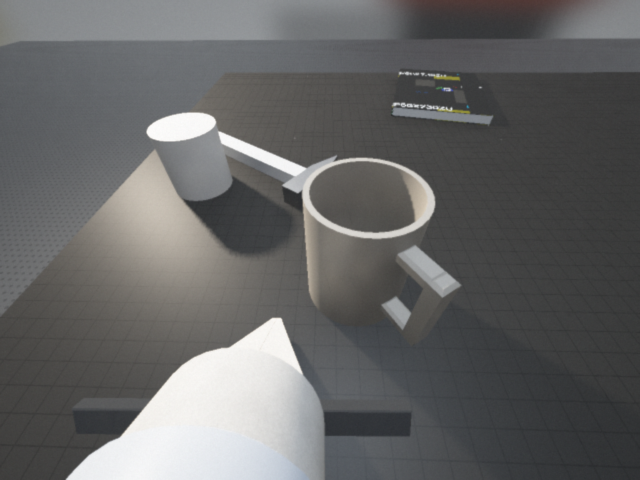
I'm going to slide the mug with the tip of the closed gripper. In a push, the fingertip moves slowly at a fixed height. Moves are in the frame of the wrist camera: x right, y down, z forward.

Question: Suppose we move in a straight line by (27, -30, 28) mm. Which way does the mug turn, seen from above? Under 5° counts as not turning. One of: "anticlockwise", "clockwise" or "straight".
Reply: clockwise

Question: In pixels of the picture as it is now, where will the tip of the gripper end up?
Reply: (317, 272)

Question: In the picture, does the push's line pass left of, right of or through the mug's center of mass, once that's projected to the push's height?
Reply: Left of it
